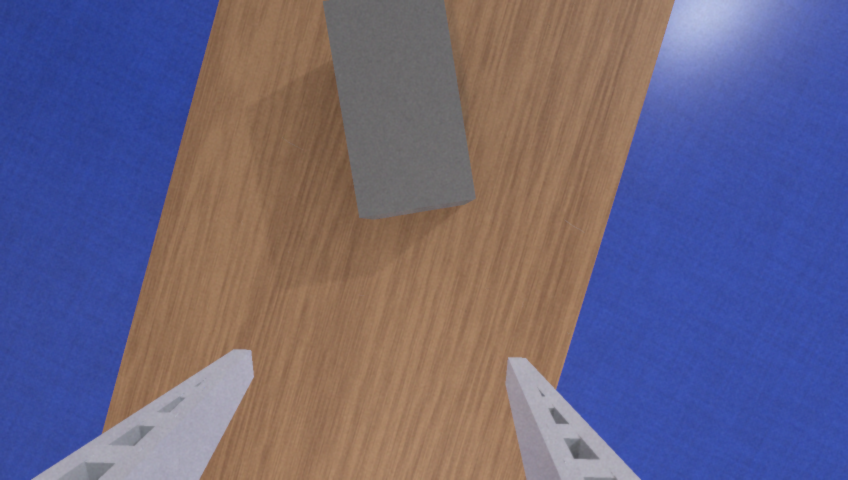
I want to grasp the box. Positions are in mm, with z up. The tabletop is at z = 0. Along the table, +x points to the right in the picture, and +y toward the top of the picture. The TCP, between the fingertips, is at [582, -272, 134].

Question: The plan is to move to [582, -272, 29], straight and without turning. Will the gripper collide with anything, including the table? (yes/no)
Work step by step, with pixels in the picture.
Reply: Path of the gripper's tip: [379, 367] to [402, 295]
Height above the table: 134 mm to 29 mm
Nothing is in the way.
Answer: no

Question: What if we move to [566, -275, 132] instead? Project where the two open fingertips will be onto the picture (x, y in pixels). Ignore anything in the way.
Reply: [191, 372] and [440, 379]

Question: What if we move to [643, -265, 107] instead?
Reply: [489, 310] and [690, 316]

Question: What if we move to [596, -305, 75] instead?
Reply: [354, 398] and [514, 402]
